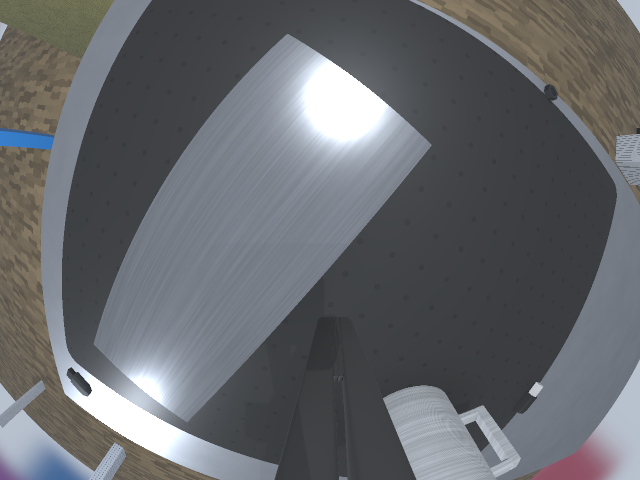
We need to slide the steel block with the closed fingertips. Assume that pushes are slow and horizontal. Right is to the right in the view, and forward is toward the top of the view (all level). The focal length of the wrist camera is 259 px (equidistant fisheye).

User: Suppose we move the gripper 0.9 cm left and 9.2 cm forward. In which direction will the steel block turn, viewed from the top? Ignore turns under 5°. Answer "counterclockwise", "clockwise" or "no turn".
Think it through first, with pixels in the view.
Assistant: The push goes from (334, 319) to (316, 130).
In the view, it goes mostly up.
The center of mass is at (238, 247).
The push's line passes right of the center of mass.
Pushing up, right of the center of mass, turns it counterclockwise.
Answer: counterclockwise

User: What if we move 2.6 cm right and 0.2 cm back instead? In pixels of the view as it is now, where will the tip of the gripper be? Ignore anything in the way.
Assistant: (384, 321)

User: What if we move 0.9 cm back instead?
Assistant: (334, 334)

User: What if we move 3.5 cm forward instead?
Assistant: (335, 253)

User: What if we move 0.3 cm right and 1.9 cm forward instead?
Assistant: (341, 285)

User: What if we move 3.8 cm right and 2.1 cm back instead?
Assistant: (401, 348)
